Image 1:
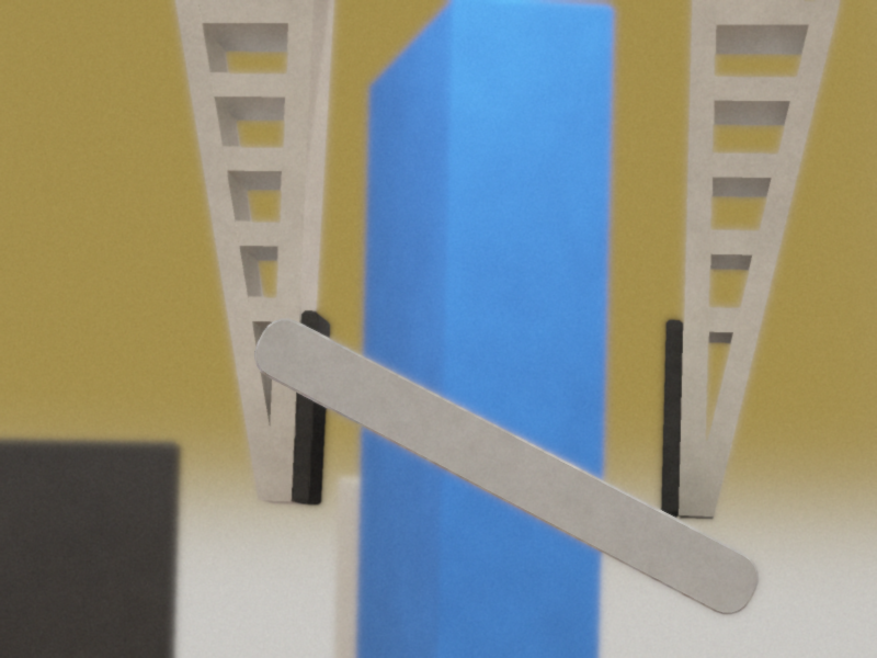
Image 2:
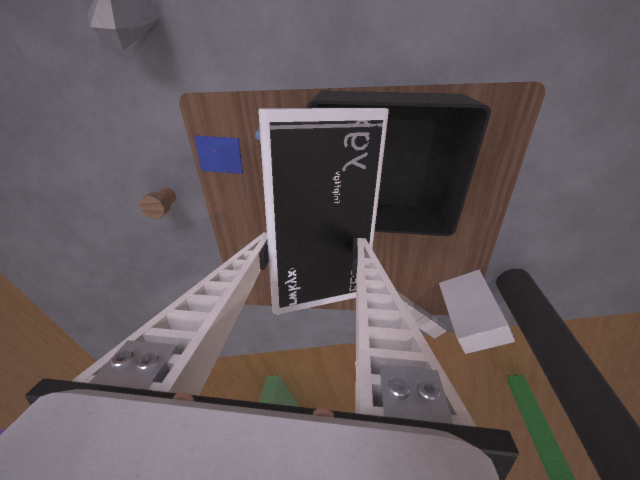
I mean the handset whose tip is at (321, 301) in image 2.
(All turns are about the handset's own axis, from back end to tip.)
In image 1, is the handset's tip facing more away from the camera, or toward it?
toward

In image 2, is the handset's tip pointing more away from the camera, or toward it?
away

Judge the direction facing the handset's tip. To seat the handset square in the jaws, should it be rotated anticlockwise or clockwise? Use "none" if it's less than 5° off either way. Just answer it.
anticlockwise

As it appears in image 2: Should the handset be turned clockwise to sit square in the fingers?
yes

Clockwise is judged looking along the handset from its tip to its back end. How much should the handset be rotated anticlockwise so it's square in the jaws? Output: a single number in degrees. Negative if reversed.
25.6
